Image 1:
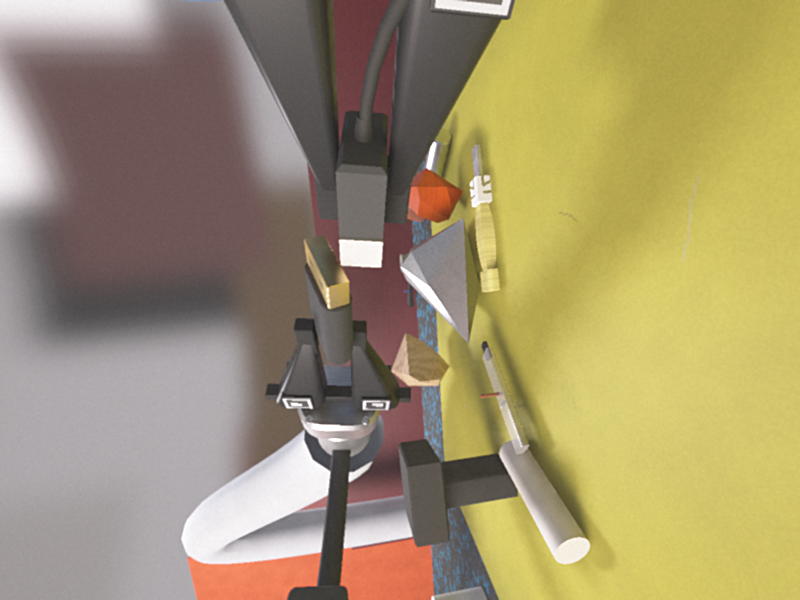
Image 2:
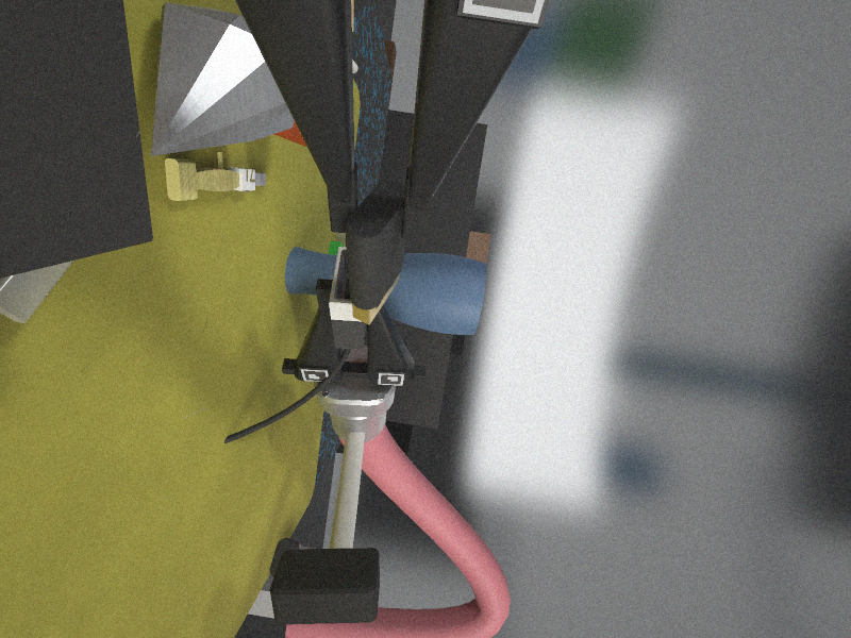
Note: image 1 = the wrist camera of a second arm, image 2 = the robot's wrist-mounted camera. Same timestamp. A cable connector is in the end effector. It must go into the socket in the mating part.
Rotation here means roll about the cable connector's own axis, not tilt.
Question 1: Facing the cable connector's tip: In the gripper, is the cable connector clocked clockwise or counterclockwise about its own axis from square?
Counterclockwise
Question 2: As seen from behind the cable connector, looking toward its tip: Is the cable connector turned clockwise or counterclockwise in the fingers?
Clockwise
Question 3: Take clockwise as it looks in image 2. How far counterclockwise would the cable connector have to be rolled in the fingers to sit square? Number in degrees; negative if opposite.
25
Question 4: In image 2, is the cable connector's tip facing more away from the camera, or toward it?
Away
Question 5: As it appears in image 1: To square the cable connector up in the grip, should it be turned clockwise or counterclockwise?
Clockwise
